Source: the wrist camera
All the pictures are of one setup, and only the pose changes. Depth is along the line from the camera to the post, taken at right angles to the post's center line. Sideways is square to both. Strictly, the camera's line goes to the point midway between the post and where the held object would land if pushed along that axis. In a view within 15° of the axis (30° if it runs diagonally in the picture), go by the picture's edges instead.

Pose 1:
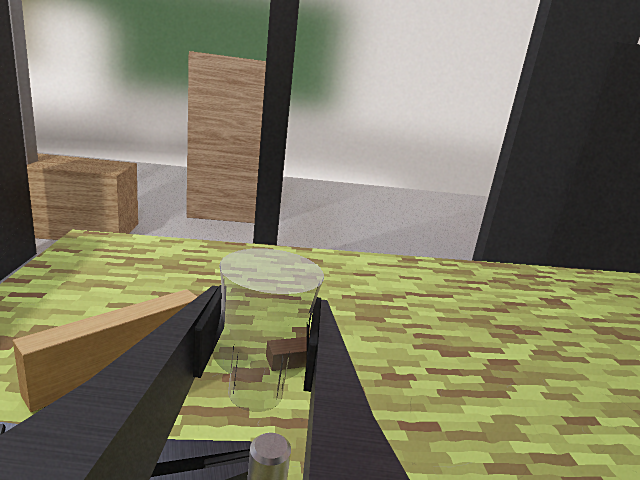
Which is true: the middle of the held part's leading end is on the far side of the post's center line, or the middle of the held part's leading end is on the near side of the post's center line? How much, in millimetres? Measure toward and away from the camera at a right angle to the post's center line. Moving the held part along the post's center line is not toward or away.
far side, 3.1 mm
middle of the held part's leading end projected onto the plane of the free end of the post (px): [251, 437]

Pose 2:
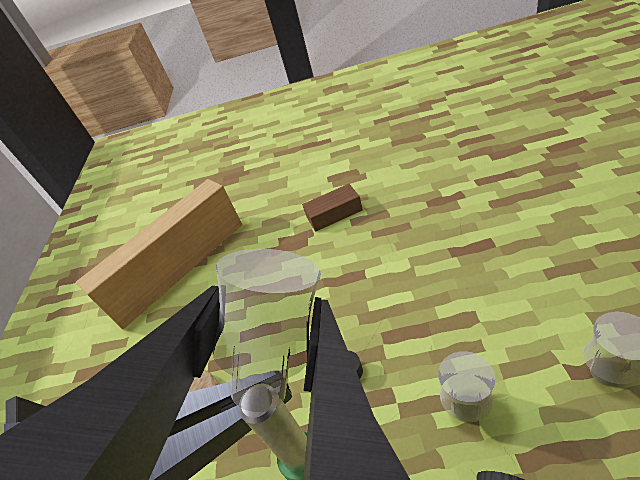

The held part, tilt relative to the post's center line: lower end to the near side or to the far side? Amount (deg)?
near side, 8 deg

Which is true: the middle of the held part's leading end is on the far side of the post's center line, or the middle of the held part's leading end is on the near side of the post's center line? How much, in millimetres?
near side, 2.0 mm
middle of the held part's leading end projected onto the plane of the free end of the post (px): [264, 400]
